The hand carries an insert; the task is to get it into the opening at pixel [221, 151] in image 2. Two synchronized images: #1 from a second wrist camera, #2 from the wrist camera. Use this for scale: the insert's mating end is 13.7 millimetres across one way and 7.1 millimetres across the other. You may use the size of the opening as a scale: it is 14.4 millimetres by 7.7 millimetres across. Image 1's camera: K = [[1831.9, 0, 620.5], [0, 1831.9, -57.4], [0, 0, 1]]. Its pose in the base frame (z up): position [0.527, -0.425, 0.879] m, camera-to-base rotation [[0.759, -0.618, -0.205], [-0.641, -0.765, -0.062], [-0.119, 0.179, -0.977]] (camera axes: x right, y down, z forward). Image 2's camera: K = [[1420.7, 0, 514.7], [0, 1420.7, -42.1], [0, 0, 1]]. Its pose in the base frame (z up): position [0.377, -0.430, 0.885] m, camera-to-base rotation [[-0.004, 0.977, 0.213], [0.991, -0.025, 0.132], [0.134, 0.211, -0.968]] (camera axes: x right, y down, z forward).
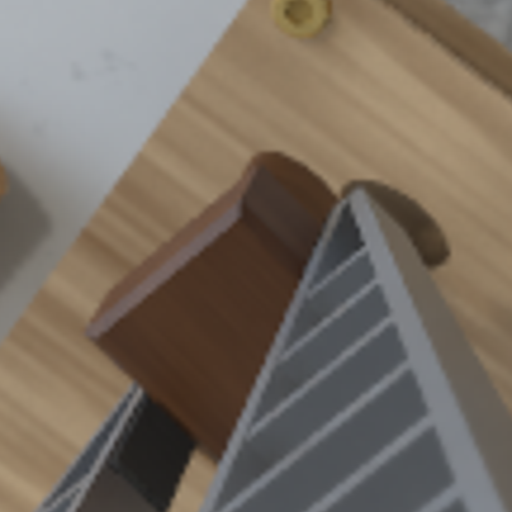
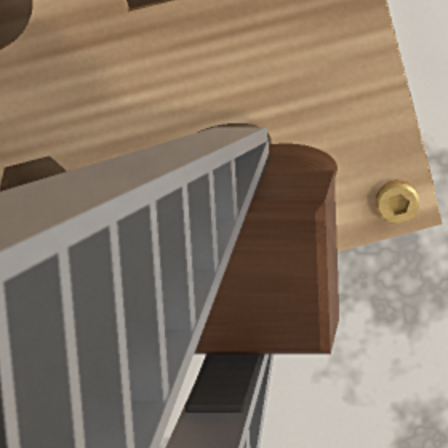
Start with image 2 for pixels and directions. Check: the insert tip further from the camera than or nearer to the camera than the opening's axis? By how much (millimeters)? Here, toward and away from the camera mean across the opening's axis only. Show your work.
Image 2: leading end at [286, 167], opening at [221, 151]
Image 1: leading end at [299, 201], opening at [394, 226]
Let g be the gap along the axis, d the offset away from image 2's camera, and s the offset to the right in image 2
s ≈ 9.2 mm
In image 2 it looks 0.8 mm out along the axis: 0.34 g + 0.94 d - 0.06 s = 0.8
In image 1 it looks 3.6 mm out along the axis: 0.4 g - 0.84 d - 0.36 s = 3.6
Solving: g = 11.5 mm, d = -2.7 mm
Answer: 2.7 mm nearer
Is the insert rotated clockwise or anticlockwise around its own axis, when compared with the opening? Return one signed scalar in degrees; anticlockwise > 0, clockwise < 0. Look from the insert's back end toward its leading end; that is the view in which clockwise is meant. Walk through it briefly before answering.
Across its leading end, its midline runs from [237, 167] to [336, 167]
Matched to the opening, that would run from [238, 177] to [335, 157]
So it's rolled about 13° clockwise
Answer: -13
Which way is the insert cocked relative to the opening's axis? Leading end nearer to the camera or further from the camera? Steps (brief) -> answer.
If it were straight, the insert would be seen about 21° from end-on
It's seen about 25° from end-on
Its back end leans 25 - 21 = 4° further from the camera, so its leading end points nearer to the camera
Answer: Nearer
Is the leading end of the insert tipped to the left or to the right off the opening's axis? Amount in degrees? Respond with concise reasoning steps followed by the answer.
Leading end at [286, 167]
30 mm back along its center line: [246, 271]
If it were straight, that would be at [281, 260]
The difference has a component of 33.3 px to the left
At about 8.83 px/mm, that's 33.3 / 8.83 = 3.8 mm
Its back end leans asin(3.8 / 30) = 7° that way, so its leading end points to the right
Answer: 7° right
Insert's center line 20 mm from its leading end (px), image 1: [263, 284]
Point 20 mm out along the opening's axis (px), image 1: [346, 292]
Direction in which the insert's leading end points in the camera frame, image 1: [0.00, -0.25, 0.97]
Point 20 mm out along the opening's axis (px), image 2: [210, 204]
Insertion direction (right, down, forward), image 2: [-0.13, -0.21, 0.97]
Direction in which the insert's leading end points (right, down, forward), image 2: [0.00, -0.25, 0.97]
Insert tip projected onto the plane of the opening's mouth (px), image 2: [288, 139]
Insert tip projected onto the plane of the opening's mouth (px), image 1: [329, 168]
